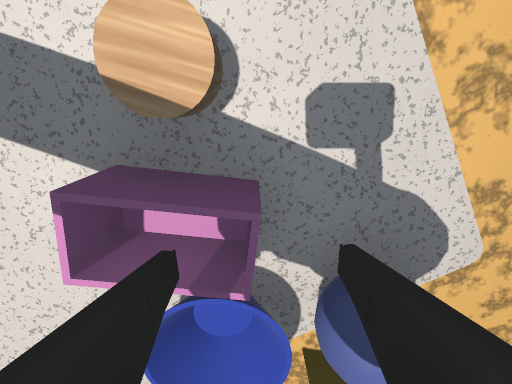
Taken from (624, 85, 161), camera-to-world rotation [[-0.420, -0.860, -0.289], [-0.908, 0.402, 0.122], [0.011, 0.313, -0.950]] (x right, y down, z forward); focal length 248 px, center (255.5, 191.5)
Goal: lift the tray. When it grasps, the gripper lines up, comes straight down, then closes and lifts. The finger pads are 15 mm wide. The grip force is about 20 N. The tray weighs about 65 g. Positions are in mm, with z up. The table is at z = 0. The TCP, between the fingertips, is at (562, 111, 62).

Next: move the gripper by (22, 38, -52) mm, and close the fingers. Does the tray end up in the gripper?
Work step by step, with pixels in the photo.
Open fingertips: (134, 212) and (247, 208)
Their height above the table: 10 mm
Way in: a finger hits the tray at (247, 253).
Answer: No

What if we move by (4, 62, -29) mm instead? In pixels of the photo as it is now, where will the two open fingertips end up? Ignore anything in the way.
(97, 268) and (222, 264)

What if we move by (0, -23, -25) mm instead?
(227, 221) and (363, 216)
